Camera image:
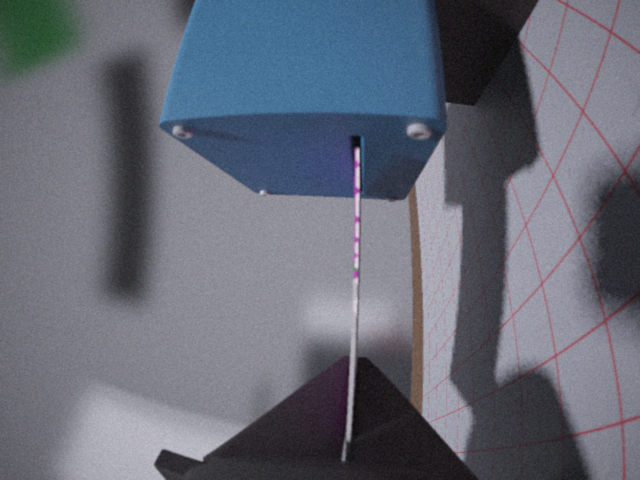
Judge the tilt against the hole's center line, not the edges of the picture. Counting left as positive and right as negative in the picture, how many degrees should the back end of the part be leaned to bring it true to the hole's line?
2.6°
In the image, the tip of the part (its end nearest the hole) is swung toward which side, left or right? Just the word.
left
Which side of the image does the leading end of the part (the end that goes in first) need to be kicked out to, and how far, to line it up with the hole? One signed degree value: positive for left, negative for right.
-2.6°
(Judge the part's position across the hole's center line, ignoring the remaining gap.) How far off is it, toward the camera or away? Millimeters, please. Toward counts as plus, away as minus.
-2.4 mm
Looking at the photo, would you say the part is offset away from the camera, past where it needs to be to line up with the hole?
Yes
